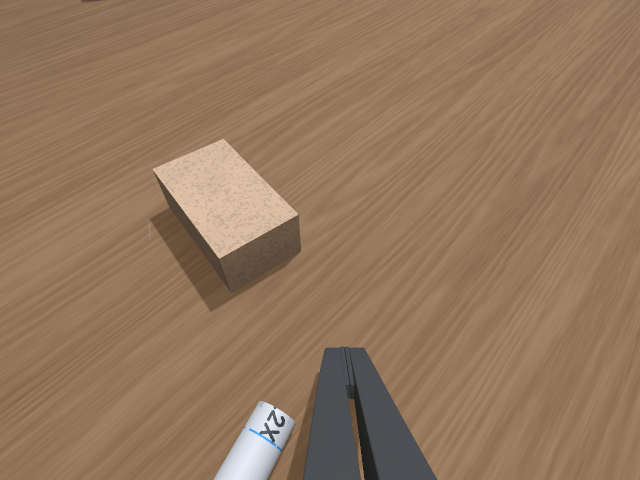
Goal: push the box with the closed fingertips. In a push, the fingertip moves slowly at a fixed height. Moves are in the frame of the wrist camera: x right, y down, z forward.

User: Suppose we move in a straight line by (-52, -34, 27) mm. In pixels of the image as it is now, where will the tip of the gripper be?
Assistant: (232, 263)

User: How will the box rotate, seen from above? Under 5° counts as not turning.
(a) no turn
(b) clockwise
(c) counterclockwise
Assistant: b

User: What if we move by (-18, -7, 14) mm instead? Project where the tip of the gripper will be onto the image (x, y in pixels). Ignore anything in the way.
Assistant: (301, 326)

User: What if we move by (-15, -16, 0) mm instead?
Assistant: (306, 313)

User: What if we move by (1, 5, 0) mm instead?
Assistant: (347, 365)
